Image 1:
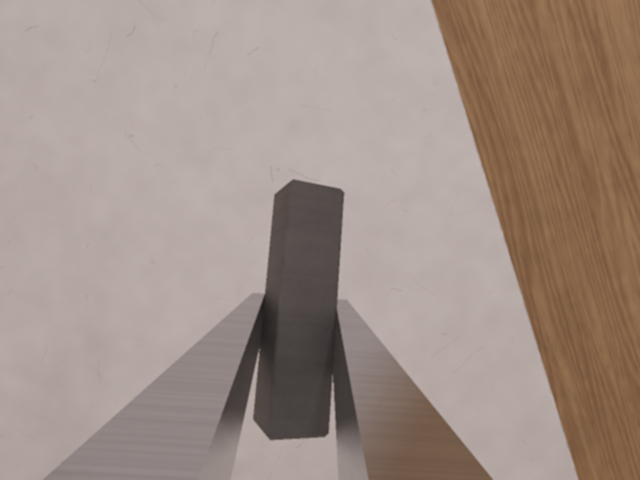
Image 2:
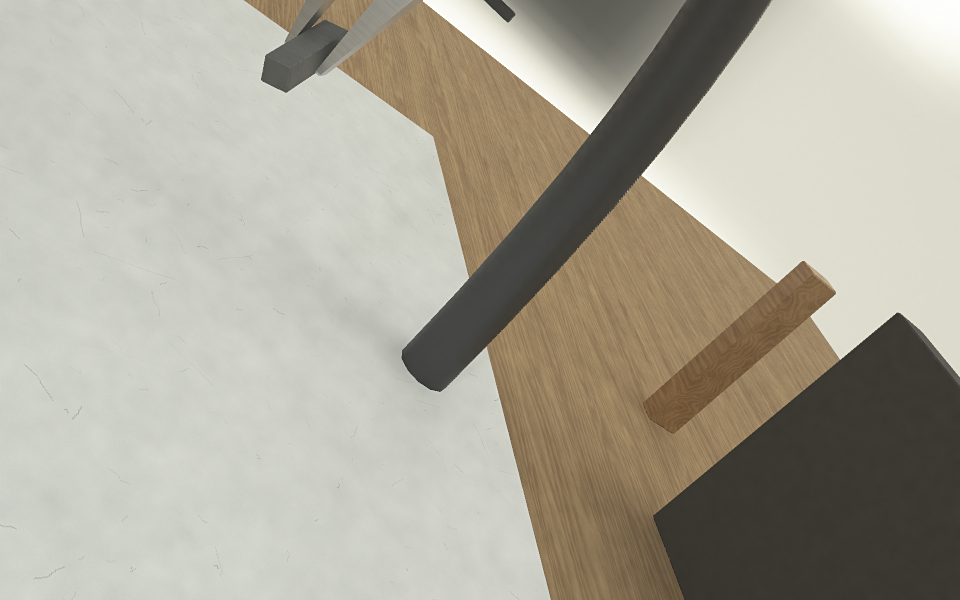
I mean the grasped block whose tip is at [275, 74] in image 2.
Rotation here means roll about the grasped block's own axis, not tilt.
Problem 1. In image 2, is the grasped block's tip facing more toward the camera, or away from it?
Toward
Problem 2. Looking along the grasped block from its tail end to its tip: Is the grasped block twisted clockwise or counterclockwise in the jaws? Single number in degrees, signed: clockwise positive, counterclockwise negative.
+20
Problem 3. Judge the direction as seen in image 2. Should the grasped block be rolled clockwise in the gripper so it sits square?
Yes
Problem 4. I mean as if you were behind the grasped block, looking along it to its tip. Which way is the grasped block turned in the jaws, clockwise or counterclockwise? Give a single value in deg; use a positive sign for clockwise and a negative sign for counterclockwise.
+20
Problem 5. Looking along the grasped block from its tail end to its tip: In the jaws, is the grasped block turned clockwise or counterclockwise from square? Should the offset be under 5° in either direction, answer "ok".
Clockwise
